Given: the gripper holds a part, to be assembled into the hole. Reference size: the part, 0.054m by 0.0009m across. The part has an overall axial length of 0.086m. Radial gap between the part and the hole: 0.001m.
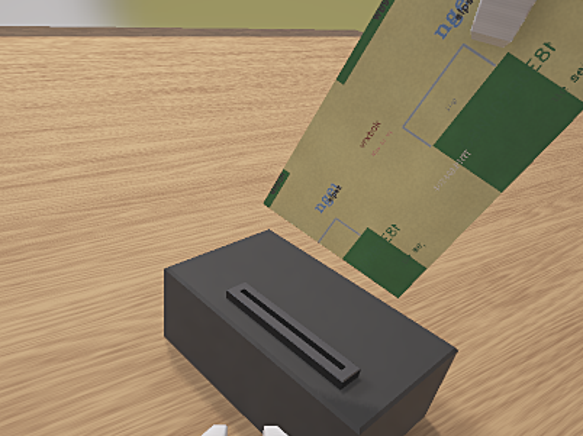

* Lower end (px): (330, 250)
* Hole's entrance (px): (288, 326)
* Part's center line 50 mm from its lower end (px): (431, 117)
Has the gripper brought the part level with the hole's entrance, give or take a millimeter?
No
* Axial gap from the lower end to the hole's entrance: 40.9 mm
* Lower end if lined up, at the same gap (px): (307, 236)
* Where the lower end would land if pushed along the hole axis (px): (308, 341)
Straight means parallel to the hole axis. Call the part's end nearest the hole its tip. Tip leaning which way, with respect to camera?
Away from the camera.
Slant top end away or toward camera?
away
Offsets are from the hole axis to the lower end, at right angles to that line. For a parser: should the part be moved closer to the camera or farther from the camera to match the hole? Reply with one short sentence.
It should be moved farther from the camera.
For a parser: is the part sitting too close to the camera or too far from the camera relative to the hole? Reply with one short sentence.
It is too close to the camera.
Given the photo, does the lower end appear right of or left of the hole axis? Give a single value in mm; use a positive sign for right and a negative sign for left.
8.5
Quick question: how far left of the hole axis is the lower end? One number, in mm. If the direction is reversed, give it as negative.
-8.5
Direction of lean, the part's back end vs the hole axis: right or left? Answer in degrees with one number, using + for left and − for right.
-20
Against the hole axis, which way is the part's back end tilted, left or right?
Right
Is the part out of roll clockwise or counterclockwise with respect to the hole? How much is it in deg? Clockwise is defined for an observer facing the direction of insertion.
Counterclockwise, 25°
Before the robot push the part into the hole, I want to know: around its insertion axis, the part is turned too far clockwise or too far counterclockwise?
Too far counterclockwise
